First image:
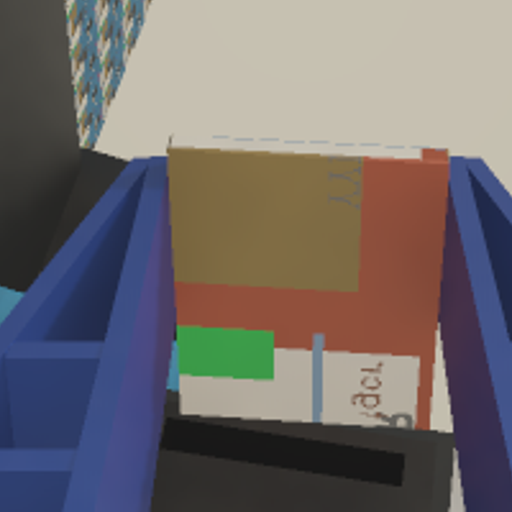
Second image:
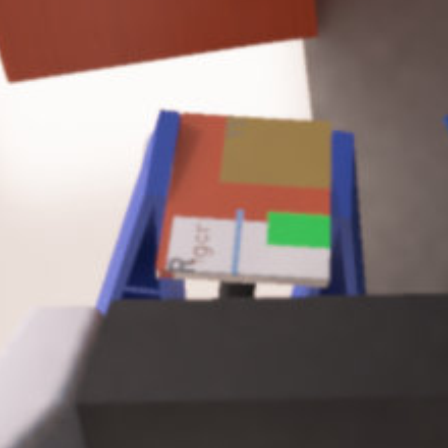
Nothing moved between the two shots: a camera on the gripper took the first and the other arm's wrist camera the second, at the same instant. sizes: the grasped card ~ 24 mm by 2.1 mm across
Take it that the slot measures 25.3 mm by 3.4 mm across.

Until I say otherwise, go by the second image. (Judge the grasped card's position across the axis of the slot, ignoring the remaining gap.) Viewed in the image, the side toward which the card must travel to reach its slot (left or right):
Right
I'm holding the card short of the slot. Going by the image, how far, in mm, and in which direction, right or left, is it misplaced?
2 mm, left
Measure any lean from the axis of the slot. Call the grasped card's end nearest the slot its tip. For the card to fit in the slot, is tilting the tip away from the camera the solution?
No
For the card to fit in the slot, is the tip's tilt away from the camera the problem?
Yes
